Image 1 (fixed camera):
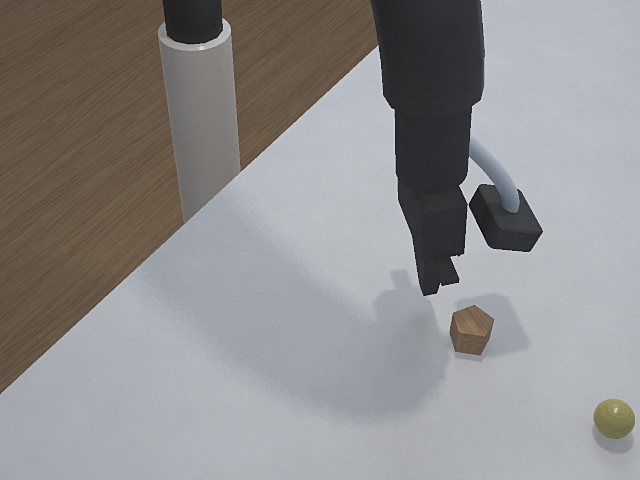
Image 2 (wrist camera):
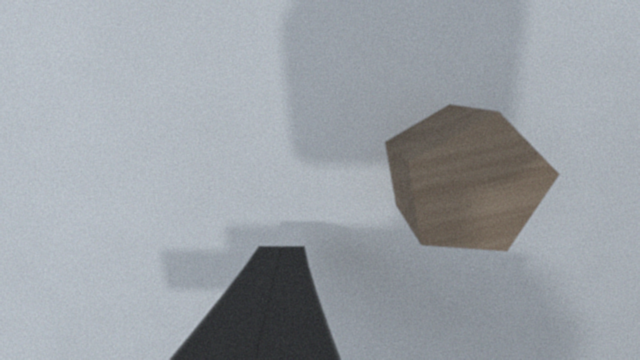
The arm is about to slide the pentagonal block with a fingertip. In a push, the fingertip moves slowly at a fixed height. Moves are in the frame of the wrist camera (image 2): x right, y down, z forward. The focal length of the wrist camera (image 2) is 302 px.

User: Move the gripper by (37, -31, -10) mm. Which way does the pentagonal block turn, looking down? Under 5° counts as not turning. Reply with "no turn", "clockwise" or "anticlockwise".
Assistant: clockwise

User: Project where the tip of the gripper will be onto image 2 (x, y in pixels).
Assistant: (422, 148)

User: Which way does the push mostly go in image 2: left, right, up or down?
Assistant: right

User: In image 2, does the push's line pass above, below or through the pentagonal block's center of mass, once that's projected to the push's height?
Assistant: Above it
